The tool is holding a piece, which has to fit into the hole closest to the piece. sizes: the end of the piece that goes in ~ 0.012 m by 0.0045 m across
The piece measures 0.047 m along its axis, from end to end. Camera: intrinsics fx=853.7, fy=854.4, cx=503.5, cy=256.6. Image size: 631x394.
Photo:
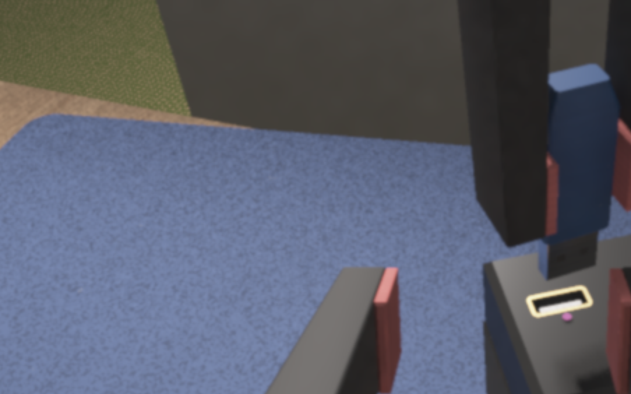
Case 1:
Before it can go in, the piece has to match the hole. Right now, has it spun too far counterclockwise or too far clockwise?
counterclockwise

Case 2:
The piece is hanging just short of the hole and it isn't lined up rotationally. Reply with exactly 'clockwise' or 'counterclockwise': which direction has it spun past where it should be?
counterclockwise

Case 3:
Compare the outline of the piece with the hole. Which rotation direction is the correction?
Clockwise

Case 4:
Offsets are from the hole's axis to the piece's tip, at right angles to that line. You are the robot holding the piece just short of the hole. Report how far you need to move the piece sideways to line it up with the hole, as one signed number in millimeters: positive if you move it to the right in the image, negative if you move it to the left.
-1.3 mm

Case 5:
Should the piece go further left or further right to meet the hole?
left

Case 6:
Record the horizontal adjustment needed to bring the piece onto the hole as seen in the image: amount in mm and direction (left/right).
1.3 mm left

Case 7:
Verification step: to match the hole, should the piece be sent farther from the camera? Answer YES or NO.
YES

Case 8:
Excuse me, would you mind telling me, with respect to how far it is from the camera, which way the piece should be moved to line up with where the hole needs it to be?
Farther from the camera
